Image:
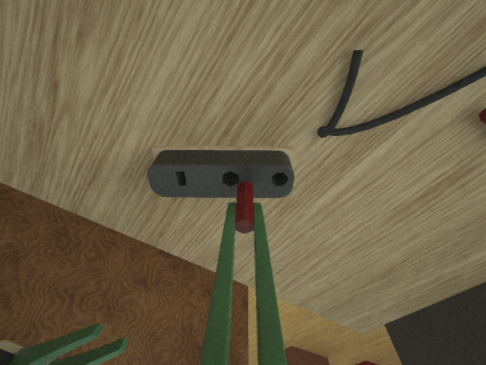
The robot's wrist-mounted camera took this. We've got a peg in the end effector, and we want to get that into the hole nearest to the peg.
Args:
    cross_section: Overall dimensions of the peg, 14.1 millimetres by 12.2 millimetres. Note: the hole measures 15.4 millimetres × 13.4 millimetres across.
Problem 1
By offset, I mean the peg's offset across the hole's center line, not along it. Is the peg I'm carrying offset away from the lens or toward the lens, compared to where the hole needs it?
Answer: It's offset away from the lens.
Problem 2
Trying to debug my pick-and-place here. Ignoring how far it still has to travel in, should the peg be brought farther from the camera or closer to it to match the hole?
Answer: Closer
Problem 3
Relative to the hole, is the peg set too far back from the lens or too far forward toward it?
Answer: Too far back from the lens, 4.4 mm.
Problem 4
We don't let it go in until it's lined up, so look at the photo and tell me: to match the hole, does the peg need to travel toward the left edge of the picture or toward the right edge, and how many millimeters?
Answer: Toward the left edge, 12.3 mm
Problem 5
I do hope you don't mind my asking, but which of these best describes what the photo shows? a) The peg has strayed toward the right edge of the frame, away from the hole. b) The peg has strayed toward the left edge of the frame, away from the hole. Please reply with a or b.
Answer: a
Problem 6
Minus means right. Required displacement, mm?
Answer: 12.3 mm
